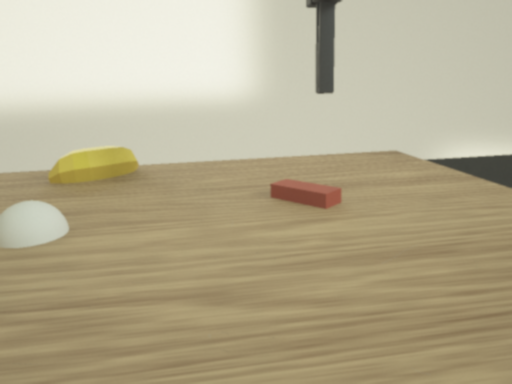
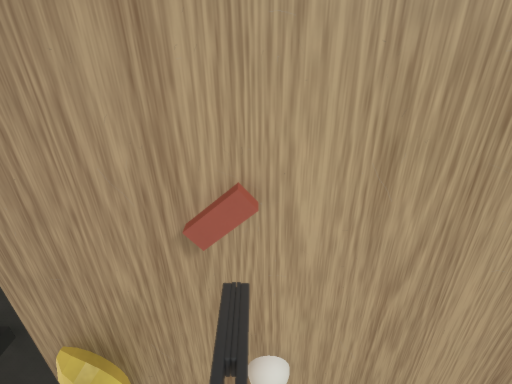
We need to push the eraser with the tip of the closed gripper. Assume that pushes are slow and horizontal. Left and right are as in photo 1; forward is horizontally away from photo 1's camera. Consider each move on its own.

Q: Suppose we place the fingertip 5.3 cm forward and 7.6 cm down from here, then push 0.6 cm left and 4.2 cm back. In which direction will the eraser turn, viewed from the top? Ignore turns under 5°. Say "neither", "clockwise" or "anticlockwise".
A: clockwise

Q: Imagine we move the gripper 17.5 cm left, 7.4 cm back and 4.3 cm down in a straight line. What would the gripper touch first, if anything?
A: Nothing

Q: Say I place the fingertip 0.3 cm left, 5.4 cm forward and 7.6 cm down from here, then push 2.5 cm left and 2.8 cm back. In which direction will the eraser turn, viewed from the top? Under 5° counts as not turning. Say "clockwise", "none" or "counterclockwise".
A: counterclockwise

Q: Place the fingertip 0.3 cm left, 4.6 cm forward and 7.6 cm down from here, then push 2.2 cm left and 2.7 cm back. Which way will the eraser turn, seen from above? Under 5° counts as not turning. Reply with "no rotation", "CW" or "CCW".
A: CCW

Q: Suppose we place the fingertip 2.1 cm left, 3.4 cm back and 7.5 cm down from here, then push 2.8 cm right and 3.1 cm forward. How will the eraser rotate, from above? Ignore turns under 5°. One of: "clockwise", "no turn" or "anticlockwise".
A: anticlockwise

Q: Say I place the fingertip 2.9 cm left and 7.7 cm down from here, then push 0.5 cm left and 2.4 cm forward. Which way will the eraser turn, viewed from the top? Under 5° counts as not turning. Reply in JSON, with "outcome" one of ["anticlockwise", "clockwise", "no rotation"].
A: {"outcome": "clockwise"}

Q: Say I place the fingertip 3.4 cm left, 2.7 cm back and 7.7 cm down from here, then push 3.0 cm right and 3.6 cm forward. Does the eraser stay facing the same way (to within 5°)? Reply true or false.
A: false

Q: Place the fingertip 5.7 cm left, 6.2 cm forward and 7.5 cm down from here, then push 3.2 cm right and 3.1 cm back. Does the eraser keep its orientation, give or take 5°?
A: Yes

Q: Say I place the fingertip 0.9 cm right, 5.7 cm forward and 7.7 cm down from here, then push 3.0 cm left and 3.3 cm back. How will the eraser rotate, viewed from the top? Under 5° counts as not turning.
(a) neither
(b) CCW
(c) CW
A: b

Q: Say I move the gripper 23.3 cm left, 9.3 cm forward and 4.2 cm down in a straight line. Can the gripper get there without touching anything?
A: Yes.

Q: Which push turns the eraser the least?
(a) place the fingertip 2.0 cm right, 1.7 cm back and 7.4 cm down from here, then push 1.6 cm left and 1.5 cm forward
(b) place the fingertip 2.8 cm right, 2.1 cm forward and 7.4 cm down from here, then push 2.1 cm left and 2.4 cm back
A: (a)

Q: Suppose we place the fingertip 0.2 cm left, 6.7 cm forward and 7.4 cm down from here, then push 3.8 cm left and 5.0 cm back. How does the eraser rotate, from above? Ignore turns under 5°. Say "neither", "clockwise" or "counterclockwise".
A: counterclockwise

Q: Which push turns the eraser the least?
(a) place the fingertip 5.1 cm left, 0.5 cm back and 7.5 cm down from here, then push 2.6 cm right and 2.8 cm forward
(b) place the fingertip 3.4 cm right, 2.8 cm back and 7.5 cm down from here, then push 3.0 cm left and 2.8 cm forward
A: (b)
